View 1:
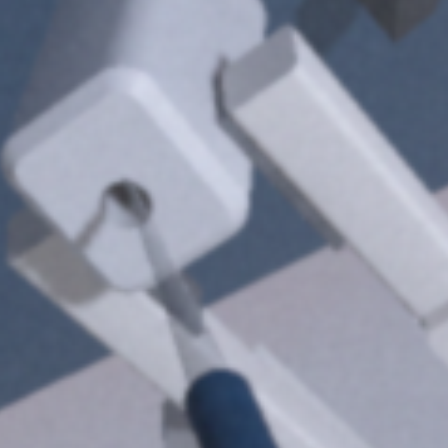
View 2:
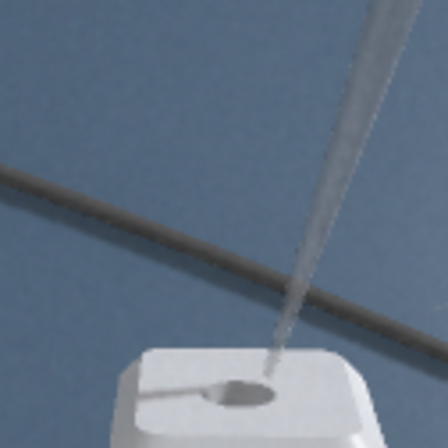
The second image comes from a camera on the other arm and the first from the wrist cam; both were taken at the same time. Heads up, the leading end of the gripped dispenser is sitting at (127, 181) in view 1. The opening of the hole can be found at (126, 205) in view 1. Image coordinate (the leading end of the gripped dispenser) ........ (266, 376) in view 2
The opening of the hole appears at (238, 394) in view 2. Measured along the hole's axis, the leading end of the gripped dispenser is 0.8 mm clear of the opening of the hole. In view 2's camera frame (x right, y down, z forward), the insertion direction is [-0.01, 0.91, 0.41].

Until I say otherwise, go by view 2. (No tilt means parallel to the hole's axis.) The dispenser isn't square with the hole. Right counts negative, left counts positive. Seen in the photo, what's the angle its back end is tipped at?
-14°

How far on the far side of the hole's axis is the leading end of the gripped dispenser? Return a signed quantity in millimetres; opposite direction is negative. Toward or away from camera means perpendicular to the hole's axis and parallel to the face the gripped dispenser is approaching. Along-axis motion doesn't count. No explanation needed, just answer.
3.0

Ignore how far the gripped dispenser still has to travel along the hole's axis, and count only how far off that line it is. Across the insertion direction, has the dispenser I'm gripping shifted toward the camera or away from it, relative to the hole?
It has shifted away from the camera.

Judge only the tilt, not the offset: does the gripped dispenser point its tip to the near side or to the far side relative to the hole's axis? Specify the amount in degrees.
10 degrees to the far side

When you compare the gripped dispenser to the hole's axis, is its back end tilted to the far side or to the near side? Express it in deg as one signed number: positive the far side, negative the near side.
-10

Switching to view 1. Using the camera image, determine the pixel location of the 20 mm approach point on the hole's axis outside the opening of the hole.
(108, 284)

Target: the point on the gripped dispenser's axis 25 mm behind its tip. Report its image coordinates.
(168, 278)

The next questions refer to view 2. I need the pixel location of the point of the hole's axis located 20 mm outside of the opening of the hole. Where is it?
(245, 183)

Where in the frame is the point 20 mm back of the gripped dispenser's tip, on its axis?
(331, 187)

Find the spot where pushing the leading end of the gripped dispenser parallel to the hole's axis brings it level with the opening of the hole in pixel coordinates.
(266, 384)

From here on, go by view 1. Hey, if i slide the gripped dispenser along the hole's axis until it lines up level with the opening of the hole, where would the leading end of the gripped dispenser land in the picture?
(128, 178)

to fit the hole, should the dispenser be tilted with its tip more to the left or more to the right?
right

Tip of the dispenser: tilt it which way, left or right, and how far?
17° to the right
